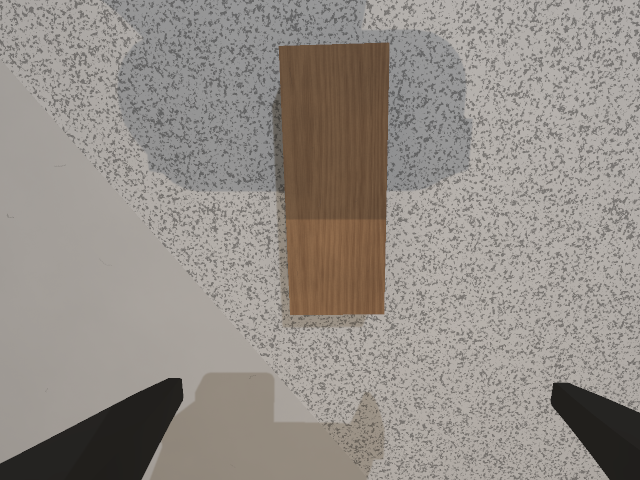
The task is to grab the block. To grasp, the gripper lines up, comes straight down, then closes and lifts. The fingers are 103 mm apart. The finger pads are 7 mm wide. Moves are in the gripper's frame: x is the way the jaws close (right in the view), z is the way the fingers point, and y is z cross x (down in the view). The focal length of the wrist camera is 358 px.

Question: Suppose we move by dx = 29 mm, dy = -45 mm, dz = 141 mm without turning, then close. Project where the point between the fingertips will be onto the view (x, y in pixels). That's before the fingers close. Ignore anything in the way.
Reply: (391, 188)

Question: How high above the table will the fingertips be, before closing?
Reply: 11 mm

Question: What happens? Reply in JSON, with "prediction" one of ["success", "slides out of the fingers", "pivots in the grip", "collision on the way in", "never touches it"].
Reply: {"prediction": "collision on the way in"}

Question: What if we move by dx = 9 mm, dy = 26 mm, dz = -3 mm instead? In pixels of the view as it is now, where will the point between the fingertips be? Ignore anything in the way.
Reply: (395, 478)

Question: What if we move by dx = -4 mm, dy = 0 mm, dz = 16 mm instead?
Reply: (347, 358)
